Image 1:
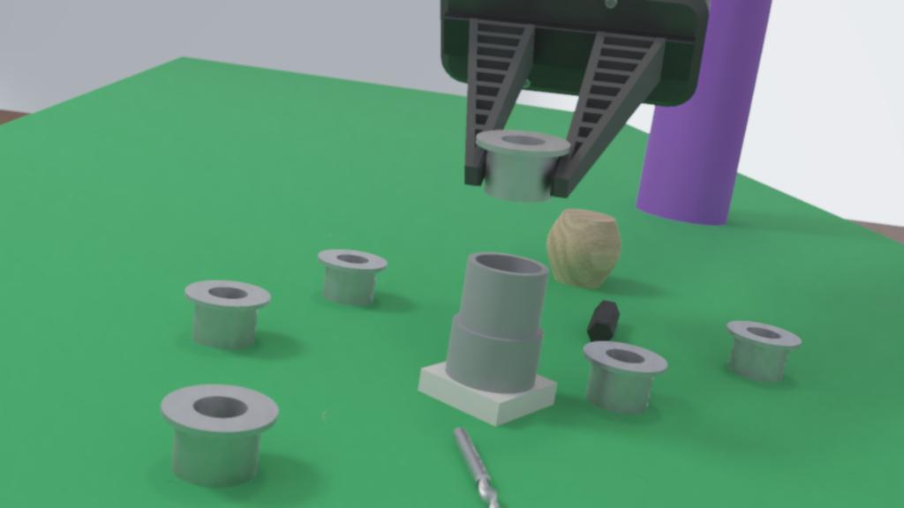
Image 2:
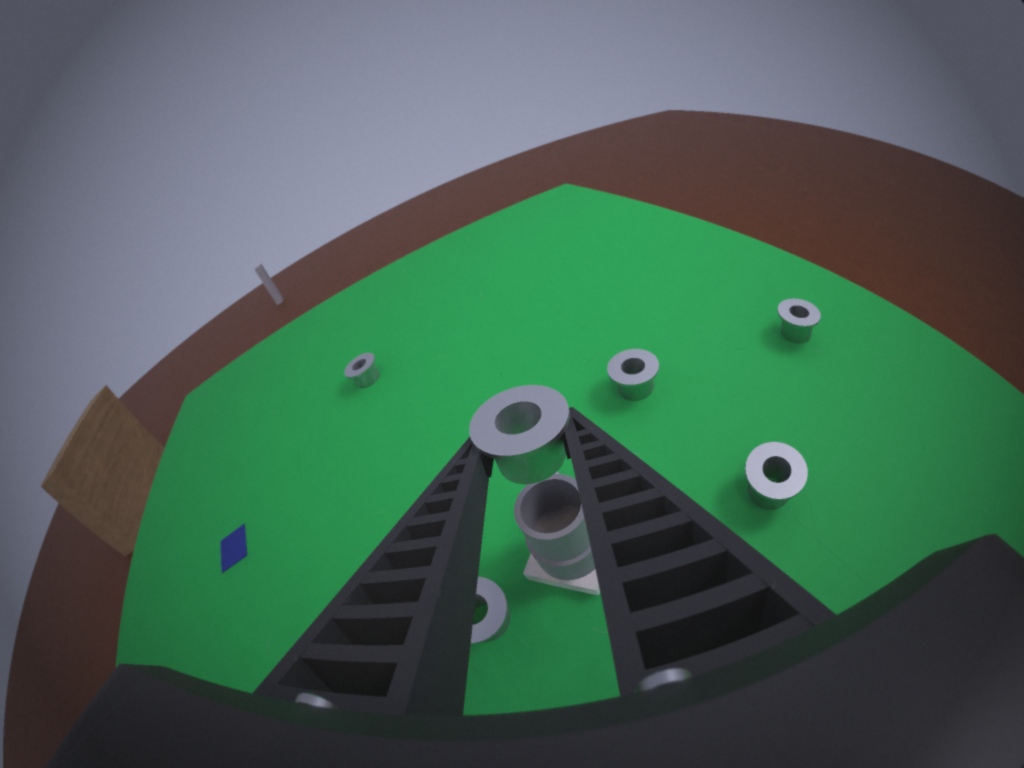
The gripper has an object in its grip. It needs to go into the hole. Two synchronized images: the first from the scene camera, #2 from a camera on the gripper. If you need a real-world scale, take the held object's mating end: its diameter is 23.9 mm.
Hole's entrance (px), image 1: (508, 263)
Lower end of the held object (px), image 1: (517, 193)
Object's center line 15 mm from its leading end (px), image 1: (522, 151)
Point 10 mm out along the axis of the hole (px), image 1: (513, 236)
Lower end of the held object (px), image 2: (531, 457)
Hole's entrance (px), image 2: (550, 505)
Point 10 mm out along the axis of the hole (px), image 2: (544, 492)
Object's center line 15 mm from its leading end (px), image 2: (520, 425)
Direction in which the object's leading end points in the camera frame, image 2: [0.27, 0.78, 0.56]
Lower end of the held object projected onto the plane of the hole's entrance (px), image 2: (549, 495)
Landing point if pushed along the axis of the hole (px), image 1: (505, 266)
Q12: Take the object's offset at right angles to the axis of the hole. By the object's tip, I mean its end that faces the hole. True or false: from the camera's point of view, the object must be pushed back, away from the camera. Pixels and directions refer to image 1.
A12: True
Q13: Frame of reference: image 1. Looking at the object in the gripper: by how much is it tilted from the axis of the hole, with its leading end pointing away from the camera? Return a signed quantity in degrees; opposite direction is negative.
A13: 5
